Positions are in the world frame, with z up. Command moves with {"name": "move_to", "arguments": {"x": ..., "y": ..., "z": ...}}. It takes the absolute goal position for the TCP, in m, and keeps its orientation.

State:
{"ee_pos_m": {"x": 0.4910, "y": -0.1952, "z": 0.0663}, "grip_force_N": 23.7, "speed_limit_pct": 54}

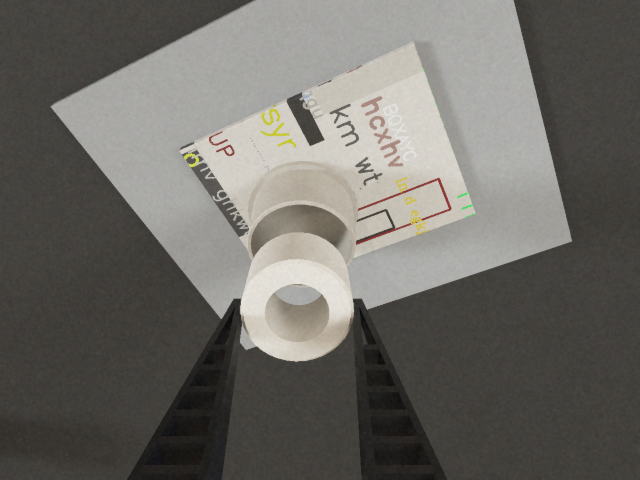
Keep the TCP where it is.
{"name": "move_to", "arguments": {"x": 0.4910, "y": -0.1952, "z": 0.0663}}
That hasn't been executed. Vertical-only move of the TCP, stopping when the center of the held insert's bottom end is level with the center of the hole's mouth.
{"name": "move_to", "arguments": {"x": 0.4910, "y": -0.1952, "z": 0.0488}}
